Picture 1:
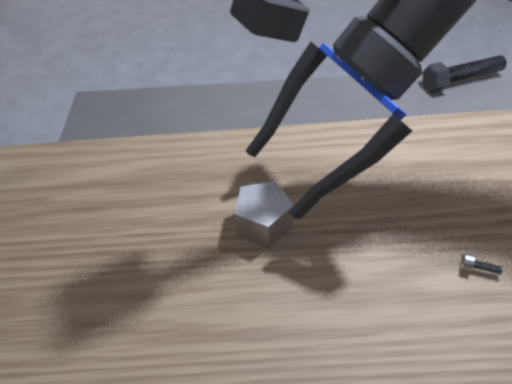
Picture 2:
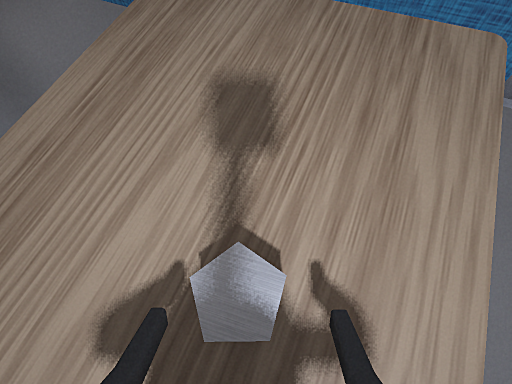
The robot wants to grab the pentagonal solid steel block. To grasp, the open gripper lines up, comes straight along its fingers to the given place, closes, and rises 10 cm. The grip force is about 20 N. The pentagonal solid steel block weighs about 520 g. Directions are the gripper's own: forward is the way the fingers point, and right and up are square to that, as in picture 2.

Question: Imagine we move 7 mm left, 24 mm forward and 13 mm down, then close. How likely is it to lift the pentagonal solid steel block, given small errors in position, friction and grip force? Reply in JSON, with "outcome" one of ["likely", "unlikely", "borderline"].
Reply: {"outcome": "likely"}
